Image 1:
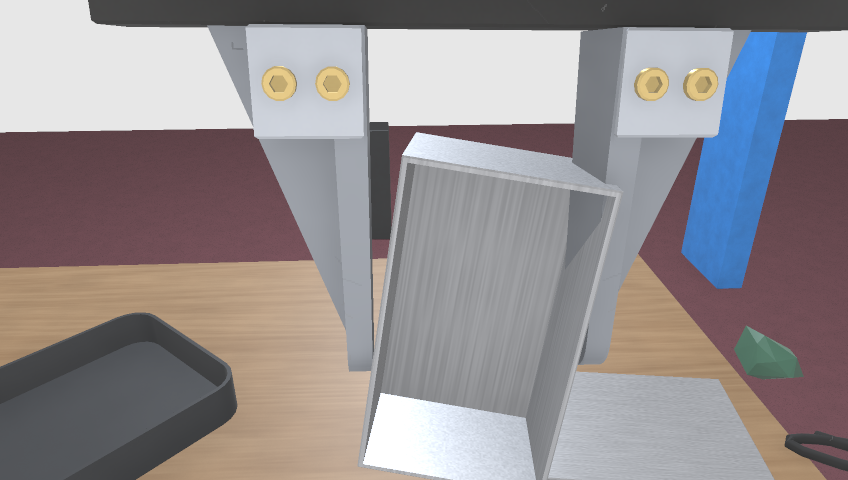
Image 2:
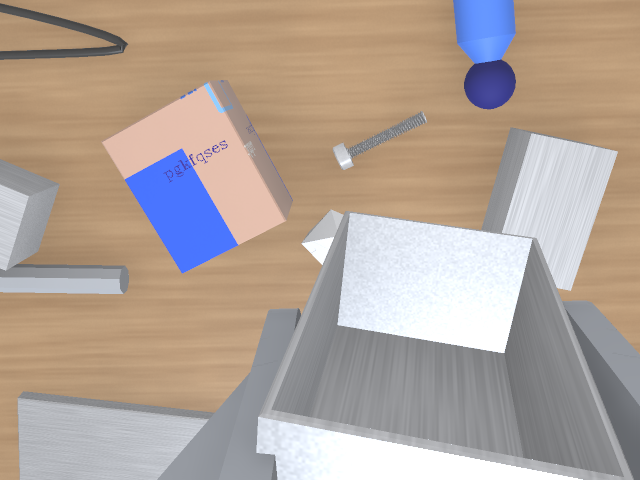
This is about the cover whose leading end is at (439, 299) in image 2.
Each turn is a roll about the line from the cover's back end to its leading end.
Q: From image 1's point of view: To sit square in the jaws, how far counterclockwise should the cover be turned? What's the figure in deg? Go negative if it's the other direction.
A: 9
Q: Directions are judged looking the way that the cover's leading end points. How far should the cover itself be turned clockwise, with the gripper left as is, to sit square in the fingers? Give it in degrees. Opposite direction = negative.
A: 9
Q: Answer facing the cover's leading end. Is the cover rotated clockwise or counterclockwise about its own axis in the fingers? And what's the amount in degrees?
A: 9 deg clockwise
